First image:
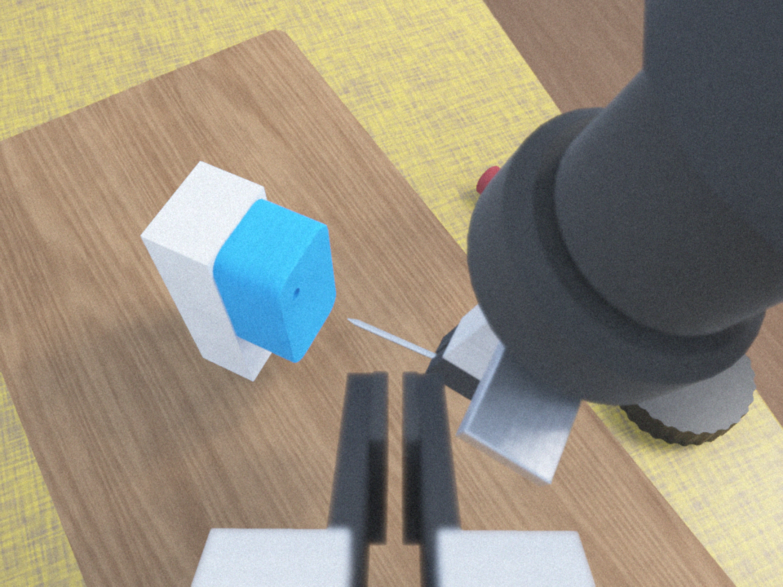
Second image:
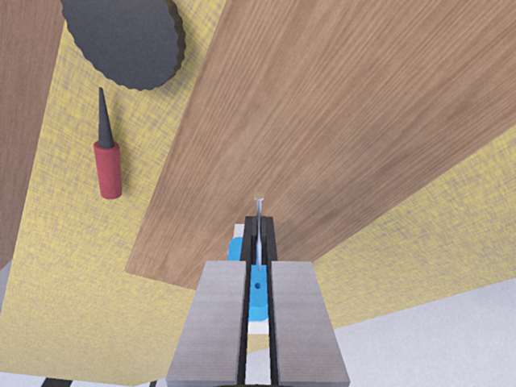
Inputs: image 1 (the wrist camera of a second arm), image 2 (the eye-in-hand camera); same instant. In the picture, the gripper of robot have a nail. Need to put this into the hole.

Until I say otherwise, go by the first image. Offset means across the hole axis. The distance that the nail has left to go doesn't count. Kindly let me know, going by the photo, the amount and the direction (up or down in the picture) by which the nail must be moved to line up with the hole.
Up, 1 mm
